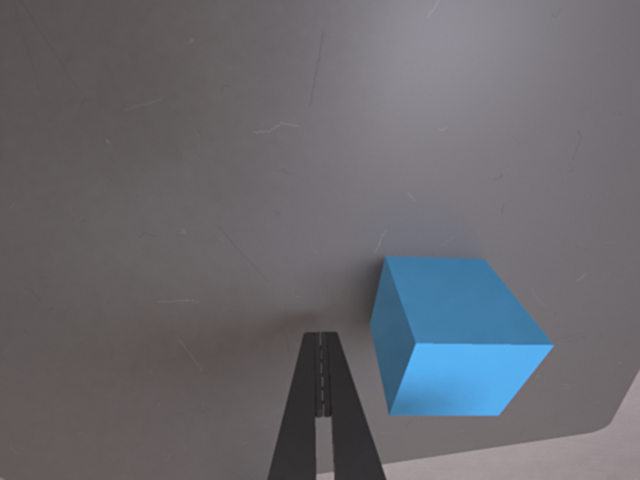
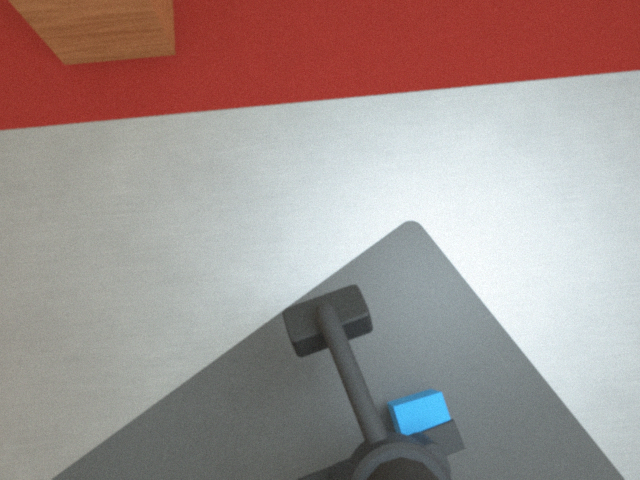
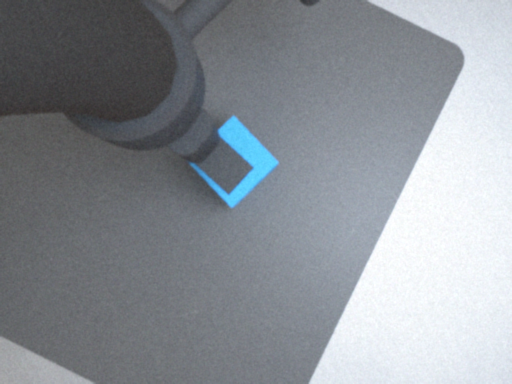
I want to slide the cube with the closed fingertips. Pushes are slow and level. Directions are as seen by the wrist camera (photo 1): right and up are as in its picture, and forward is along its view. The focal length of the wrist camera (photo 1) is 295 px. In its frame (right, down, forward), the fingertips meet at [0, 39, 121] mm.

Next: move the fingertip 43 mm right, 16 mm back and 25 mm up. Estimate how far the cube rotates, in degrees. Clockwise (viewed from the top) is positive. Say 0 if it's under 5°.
41

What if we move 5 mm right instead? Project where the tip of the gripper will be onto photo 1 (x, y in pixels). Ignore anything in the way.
[331, 334]

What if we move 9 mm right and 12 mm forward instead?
[340, 325]
